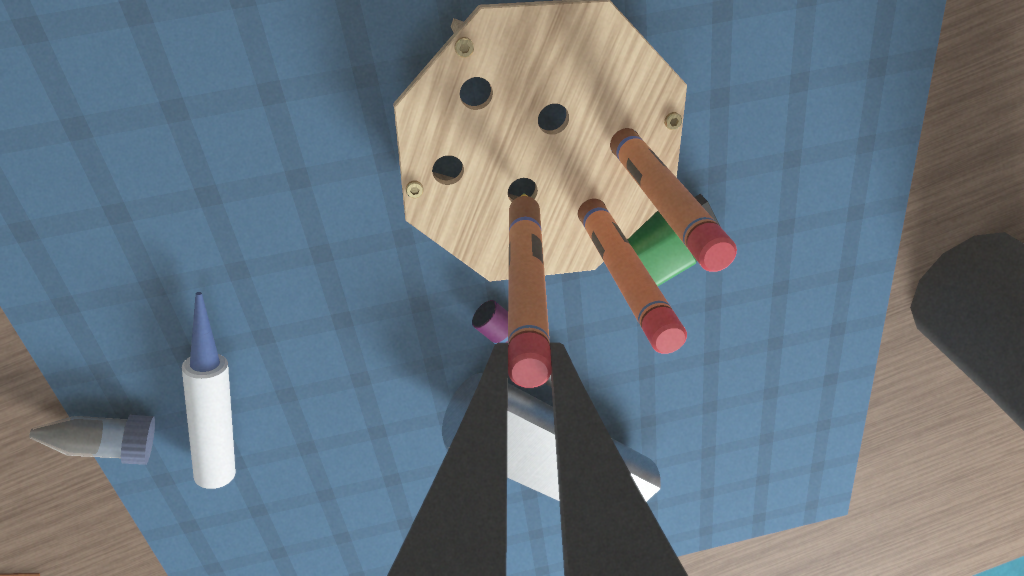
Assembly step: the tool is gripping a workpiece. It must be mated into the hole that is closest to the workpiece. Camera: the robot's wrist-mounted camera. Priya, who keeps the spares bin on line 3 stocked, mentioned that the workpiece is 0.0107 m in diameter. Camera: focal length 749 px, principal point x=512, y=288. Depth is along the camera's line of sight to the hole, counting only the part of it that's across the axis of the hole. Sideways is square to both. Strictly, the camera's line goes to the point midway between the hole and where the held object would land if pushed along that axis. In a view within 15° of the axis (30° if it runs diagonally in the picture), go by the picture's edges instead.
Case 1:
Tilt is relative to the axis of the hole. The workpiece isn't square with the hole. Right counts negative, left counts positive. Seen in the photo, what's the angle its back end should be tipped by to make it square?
-9°

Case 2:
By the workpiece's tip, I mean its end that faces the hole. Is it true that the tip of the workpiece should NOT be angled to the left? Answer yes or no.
no

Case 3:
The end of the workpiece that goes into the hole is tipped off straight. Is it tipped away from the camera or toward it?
away

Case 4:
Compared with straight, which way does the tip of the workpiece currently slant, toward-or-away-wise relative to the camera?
Away from the camera

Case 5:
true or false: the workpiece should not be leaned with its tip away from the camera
true
